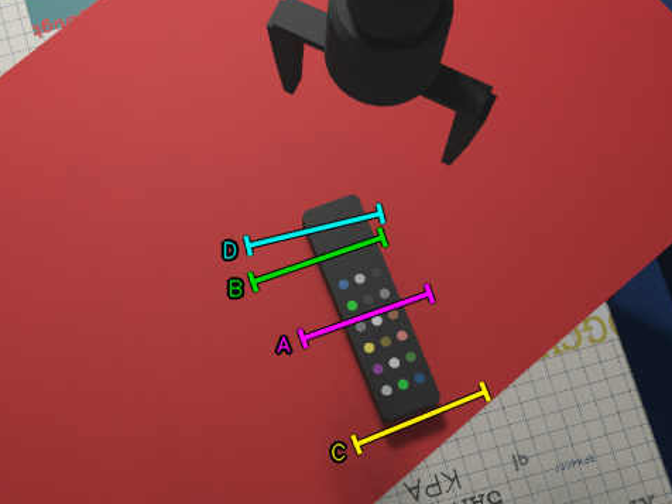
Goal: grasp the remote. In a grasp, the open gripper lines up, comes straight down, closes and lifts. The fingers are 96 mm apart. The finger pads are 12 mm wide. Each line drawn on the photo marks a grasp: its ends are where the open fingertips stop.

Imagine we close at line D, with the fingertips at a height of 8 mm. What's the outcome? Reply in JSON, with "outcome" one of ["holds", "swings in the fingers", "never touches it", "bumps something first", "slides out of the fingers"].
{"outcome": "holds"}
